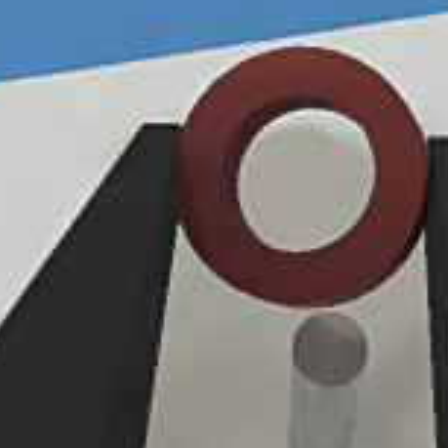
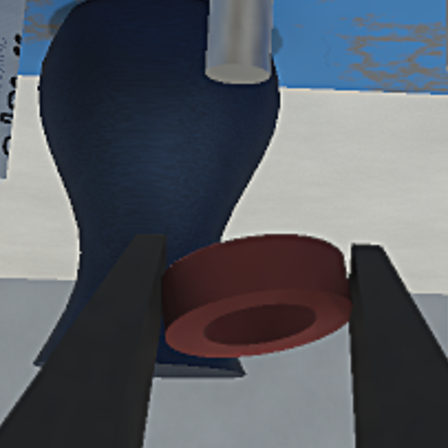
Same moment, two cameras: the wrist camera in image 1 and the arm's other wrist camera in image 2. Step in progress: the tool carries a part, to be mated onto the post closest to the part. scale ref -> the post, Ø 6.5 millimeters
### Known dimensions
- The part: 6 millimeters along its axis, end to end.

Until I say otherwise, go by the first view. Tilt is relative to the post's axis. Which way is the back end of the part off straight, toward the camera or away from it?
Toward the camera, by 14°.
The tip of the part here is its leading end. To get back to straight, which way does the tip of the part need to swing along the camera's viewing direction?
Toward the camera
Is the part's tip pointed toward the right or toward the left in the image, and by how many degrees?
Toward the right, 10°
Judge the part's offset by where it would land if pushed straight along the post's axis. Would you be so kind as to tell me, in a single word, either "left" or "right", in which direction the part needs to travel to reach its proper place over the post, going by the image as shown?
right
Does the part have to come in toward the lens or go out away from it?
in
